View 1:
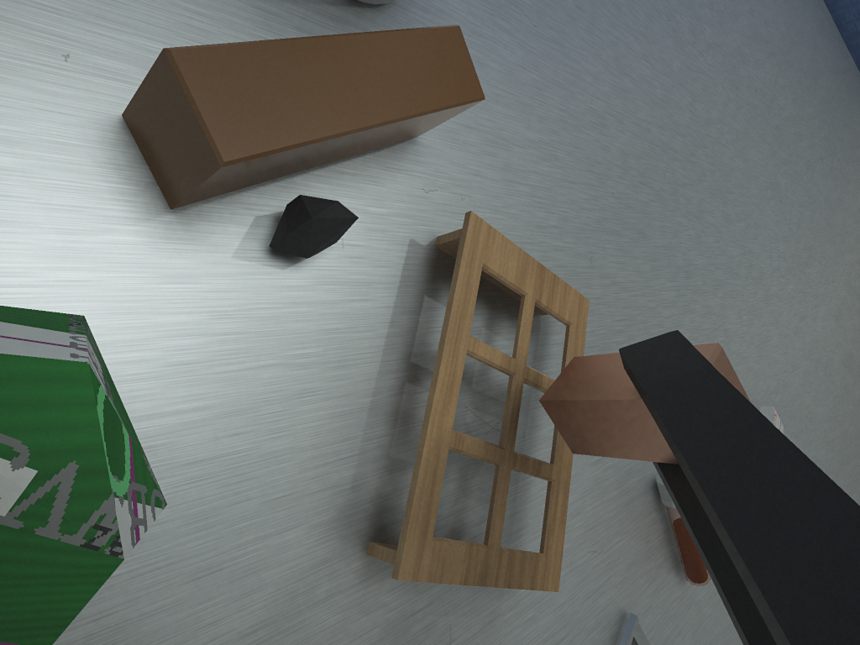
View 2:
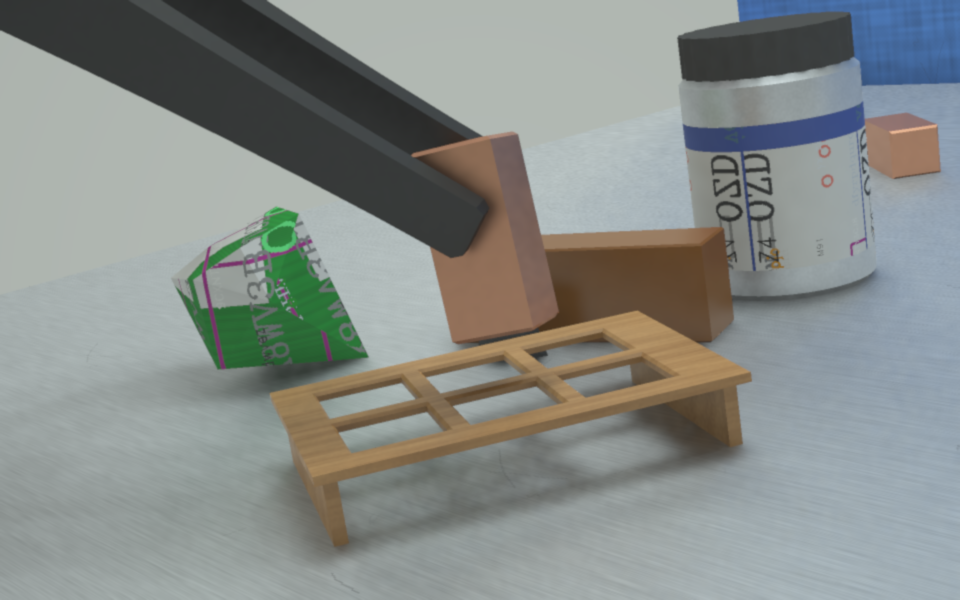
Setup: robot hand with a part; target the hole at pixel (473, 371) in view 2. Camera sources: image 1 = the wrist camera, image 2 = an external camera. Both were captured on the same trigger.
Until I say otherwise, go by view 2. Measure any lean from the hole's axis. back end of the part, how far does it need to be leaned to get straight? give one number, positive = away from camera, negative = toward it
-9°
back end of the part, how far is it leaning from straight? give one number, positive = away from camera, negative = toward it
+9°
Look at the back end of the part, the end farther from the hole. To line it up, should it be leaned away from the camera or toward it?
Toward it
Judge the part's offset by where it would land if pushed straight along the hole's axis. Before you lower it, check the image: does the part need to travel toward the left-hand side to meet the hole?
Yes
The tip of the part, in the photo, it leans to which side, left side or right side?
right
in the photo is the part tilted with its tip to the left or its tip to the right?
right
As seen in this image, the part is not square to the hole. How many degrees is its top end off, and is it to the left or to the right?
4 degrees, to the left
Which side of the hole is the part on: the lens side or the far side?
the lens side
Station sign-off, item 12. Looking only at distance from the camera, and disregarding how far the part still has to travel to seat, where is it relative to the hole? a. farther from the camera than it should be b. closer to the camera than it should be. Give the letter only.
b
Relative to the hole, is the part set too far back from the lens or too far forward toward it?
Too far forward toward the lens, 17.6 mm.
